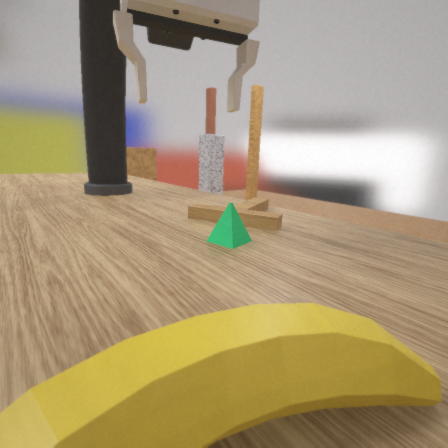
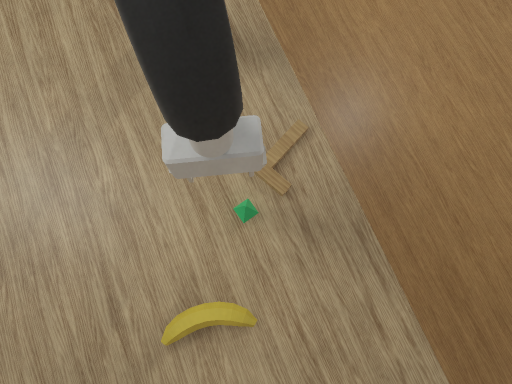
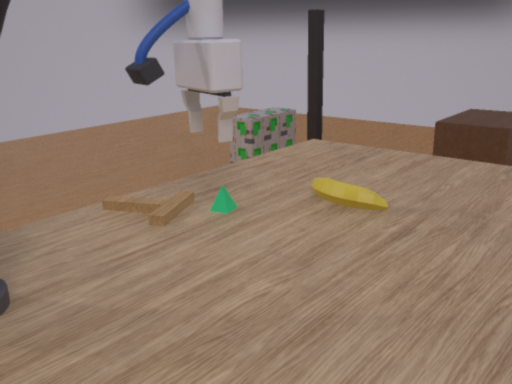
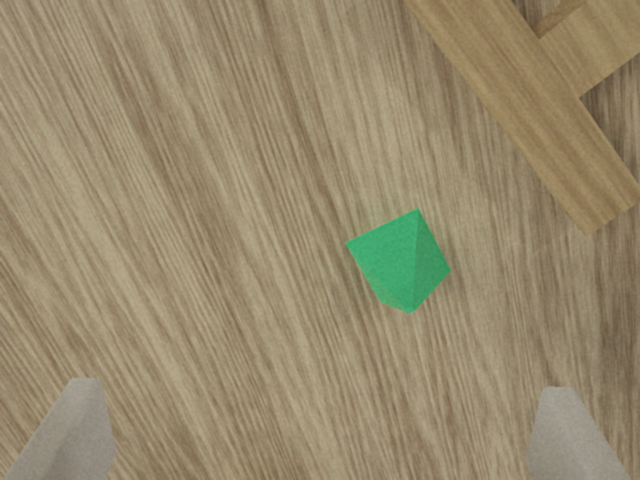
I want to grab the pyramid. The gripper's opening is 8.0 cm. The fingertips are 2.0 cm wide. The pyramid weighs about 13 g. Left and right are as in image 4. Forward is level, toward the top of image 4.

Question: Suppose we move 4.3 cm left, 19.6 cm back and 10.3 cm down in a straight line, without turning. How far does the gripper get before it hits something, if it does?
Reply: About 21.2 cm
